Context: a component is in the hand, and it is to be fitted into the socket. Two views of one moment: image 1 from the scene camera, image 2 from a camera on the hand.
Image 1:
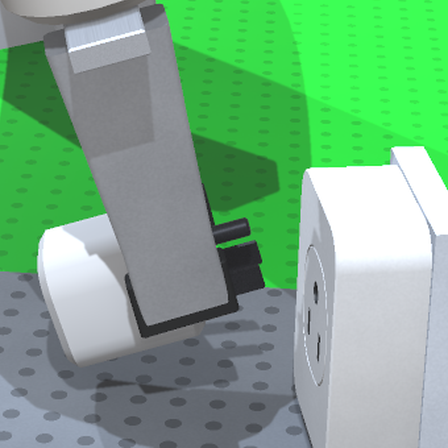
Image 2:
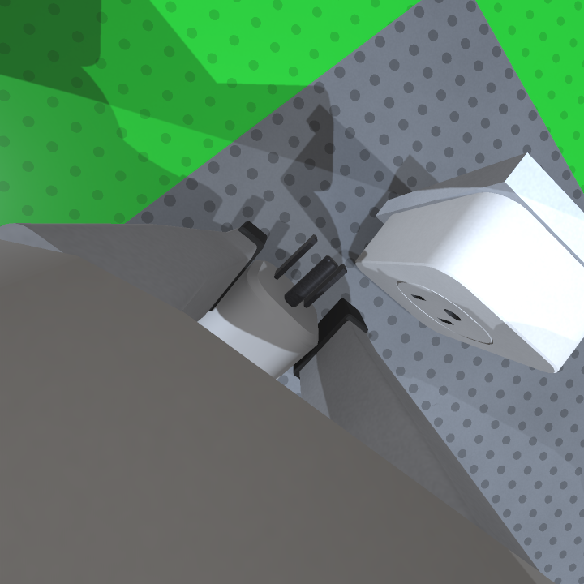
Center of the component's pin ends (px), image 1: (255, 245)
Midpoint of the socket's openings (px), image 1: (314, 315)
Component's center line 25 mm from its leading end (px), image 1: (158, 272)
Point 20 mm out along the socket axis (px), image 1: (229, 319)
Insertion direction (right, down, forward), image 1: [0.97, -0.03, 0.23]
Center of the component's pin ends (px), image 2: (332, 256)
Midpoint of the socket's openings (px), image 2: (441, 311)
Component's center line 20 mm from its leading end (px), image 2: (282, 301)
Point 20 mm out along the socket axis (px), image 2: (401, 363)
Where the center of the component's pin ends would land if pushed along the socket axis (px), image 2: (349, 233)
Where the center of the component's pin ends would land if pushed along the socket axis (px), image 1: (288, 244)
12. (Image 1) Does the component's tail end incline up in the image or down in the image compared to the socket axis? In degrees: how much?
12.5 deg down
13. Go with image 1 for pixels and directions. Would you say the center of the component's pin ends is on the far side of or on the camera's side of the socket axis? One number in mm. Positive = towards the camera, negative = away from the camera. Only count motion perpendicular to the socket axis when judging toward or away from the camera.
-33
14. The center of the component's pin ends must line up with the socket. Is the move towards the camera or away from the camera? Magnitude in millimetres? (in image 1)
33 mm towards
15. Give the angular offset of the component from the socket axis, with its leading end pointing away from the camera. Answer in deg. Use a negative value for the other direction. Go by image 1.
-13.3
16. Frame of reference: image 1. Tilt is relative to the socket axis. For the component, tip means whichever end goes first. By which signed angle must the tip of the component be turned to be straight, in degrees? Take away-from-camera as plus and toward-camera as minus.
+13.3°
